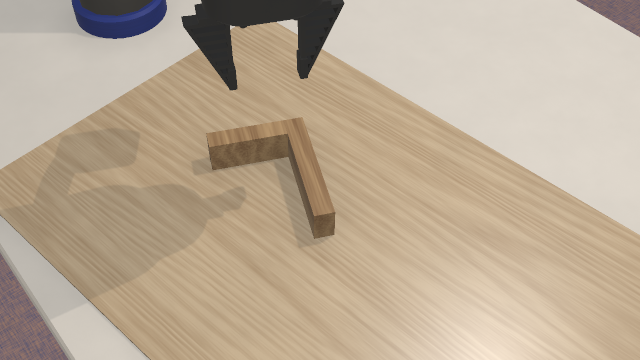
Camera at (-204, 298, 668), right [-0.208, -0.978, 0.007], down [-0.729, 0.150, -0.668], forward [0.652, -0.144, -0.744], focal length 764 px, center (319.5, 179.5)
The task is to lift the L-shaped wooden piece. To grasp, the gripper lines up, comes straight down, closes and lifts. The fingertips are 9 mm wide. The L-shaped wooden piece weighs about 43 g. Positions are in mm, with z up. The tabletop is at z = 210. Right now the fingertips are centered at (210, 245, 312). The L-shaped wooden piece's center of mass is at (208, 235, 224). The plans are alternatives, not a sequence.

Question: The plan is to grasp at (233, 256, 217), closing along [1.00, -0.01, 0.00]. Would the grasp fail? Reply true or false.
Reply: false

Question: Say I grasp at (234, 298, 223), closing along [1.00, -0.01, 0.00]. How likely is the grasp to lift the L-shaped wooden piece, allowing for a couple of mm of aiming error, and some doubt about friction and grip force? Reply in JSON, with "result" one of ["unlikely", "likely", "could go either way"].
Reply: {"result": "could go either way"}

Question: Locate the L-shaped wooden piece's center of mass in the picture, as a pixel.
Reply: (284, 163)
